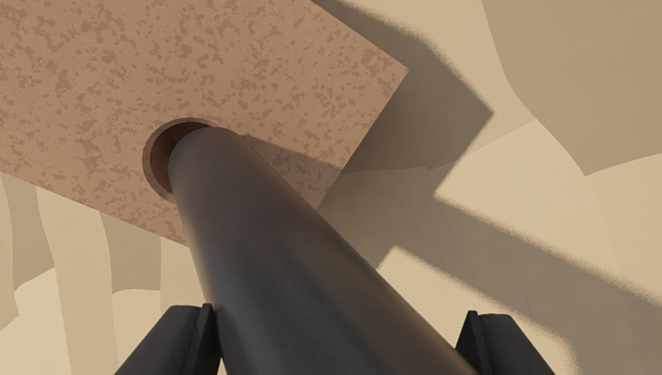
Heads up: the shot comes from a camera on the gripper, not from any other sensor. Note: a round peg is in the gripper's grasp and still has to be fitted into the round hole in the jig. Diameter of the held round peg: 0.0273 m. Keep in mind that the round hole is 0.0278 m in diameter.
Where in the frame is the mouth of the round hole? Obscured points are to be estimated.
(194, 165)
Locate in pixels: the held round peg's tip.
(212, 167)
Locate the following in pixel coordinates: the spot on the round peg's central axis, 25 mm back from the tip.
(228, 194)
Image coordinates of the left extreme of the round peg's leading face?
(174, 161)
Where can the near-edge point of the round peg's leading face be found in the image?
(219, 132)
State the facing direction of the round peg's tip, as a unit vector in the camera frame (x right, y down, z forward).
[-0.41, -0.33, 0.85]
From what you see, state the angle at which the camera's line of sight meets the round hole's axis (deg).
23
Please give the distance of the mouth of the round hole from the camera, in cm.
15.0 cm
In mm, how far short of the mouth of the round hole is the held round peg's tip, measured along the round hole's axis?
3.0 mm
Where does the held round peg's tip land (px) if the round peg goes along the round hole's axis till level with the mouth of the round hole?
(212, 163)
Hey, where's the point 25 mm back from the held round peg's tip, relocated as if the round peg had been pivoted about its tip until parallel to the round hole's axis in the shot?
(206, 202)
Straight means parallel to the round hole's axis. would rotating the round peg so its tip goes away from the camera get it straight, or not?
no
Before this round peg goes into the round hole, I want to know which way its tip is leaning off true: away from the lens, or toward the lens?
Away from the lens
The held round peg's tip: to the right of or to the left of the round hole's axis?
Right
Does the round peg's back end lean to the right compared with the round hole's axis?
Yes
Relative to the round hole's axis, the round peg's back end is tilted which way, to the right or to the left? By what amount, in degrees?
12° right
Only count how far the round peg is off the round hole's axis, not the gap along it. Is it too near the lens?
Yes
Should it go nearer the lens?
No
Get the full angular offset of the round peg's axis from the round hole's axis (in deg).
14
